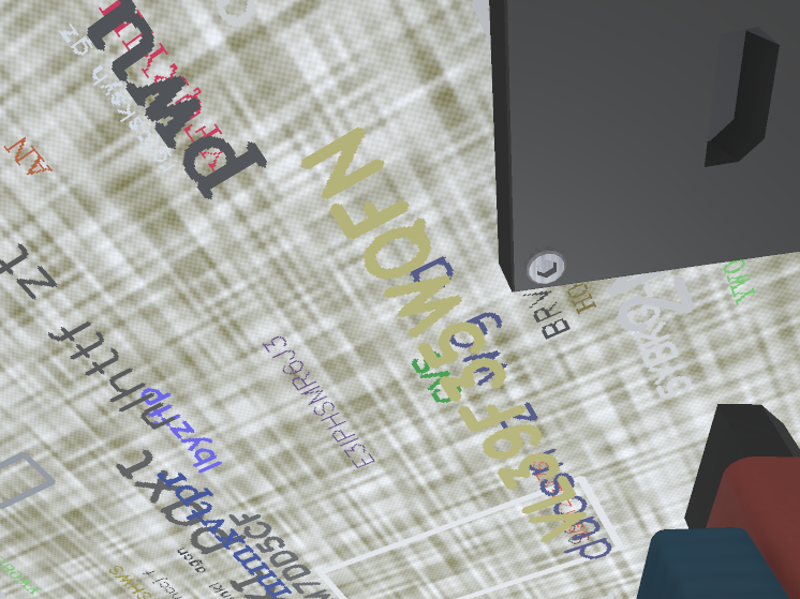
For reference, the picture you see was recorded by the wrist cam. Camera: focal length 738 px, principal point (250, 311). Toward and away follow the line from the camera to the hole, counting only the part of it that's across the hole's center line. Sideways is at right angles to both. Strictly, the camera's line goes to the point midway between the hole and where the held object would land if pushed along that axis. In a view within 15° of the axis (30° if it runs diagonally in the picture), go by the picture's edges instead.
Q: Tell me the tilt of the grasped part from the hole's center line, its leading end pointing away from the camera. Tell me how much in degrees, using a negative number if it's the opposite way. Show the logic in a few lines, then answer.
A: Leading end at (733, 463)
10 mm back along its center line: (764, 523)
If it were straight, that would be at (774, 522)
The difference has a component of 3.6 px toward the camera
At about 6.14 px/mm, that's 3.6 / 6.14 = 0.6 mm
Its tail end leans asin(0.6 / 10) = 3° that way, so its leading end points away from the camera
Answer: +3

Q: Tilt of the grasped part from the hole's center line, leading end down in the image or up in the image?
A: Up

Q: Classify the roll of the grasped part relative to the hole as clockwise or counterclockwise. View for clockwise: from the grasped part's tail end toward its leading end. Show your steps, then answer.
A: Across its leading end, its midline runs from (699, 462) to (767, 464)
Matched to the hole, that would run from (698, 464) to (768, 462)
So it's rolled about 5° clockwise
Answer: Clockwise

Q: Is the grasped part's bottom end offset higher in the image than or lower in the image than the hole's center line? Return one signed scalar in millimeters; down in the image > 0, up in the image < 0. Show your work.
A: Leading end at (733, 463), hole at (741, 98)
Gap along the axis ≈ 44.9 mm
Pushed straight in, it lands at (612, 289)
Its miss has a component of 226.8 px down in the image
Scale that way ≈ 6.67 px/mm
Offset = 226.8 / 6.67 = 34.0 mm
Answer: +34.0

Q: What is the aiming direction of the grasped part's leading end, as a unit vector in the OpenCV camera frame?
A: [0.16, -0.55, 0.82]
